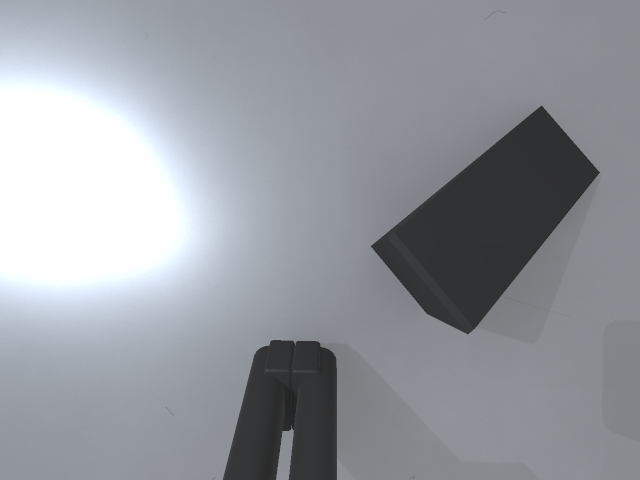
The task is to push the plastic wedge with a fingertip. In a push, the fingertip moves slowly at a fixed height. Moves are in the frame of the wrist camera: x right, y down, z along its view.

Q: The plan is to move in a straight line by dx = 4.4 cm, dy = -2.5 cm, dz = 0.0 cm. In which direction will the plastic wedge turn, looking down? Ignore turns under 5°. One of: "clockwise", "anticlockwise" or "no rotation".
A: anticlockwise

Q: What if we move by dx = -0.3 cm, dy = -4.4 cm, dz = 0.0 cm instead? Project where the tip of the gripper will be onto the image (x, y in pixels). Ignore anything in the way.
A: (286, 226)

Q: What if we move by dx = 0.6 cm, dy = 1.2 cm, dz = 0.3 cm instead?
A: (316, 406)

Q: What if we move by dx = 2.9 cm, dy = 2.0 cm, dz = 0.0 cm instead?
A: (390, 433)
